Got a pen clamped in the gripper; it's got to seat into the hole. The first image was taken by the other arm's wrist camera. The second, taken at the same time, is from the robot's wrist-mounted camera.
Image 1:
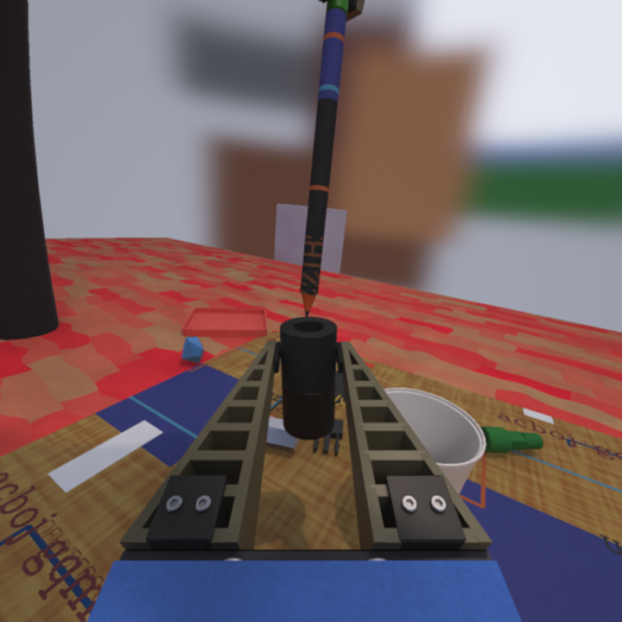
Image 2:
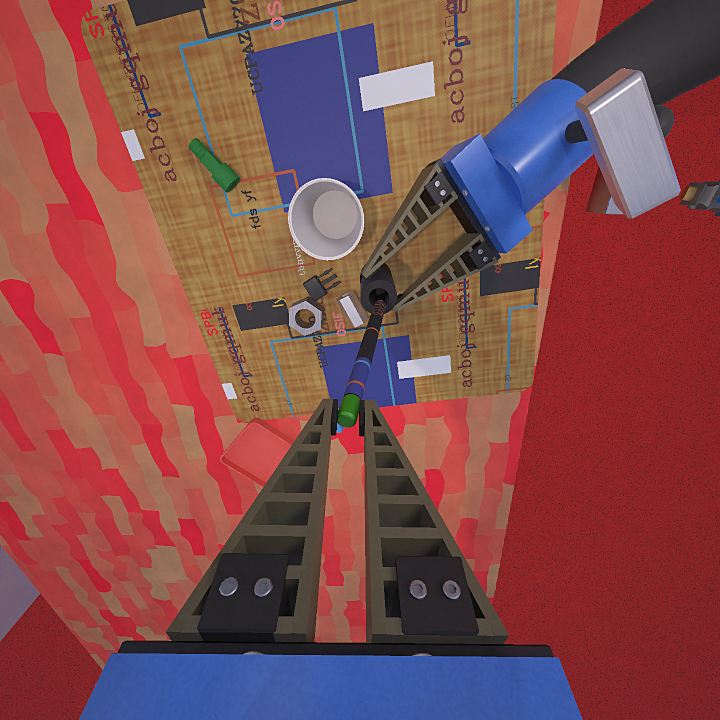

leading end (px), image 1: (306,316)
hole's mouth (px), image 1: (308,325)
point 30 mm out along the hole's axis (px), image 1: (308,269)
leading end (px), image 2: (381,300)
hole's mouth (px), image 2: (378,298)
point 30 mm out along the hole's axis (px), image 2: (381,312)
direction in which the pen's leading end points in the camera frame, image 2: [0.16, -0.51, 0.85]
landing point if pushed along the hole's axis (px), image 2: (381,297)
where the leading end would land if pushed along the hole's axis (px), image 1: (306,327)
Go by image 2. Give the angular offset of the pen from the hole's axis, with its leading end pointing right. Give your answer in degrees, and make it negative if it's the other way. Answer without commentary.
9.4
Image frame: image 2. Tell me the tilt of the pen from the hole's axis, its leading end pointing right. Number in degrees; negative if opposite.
9.4
